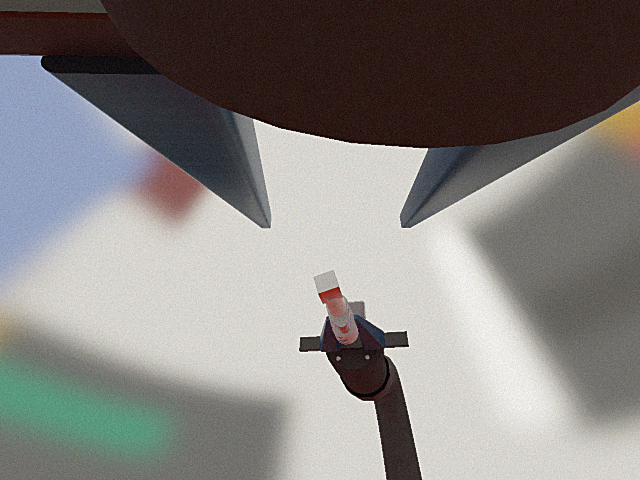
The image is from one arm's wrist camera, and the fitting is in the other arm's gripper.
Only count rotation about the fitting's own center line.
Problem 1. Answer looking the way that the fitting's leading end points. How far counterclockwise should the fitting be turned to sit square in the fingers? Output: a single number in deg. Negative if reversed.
16
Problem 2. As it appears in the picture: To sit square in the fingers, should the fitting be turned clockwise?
yes
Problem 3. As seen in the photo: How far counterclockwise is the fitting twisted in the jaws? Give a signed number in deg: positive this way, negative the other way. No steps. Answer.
16
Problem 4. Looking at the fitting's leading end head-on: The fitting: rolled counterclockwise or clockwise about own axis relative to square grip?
counterclockwise
